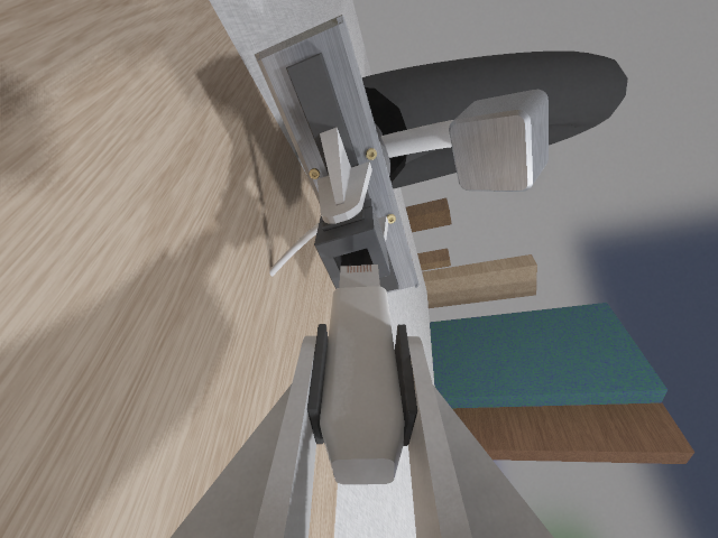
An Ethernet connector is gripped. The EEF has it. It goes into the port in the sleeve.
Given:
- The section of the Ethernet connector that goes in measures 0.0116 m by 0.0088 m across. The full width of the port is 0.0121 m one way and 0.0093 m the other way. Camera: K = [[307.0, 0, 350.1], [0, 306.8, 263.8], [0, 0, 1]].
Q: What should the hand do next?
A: Swing the Ethernet connector's tail end 2 degrees away from the viewer, pivoting on its leading end. Turn it 15 degrees anticlockwise, as seen from its tail end. Shift the Ethernet connector 2.1 mm to the left and 0.8 mm away from the viewer. Then slide it straight in.

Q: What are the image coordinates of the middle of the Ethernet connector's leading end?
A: (359, 273)

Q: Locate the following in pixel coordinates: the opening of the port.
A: (353, 261)

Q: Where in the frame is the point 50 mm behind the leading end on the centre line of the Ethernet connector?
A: (362, 430)

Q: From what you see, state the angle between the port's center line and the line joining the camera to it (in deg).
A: 35 degrees

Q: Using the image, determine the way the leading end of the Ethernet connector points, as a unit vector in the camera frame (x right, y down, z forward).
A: [0.01, -0.55, 0.84]

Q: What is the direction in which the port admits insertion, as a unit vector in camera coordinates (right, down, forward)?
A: [0.02, -0.58, 0.82]

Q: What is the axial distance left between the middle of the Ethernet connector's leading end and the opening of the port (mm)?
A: 8.3 mm

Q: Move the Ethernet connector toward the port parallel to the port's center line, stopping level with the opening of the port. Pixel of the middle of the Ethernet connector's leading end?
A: (359, 259)

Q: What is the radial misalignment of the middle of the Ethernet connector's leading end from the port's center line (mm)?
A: 2.3 mm
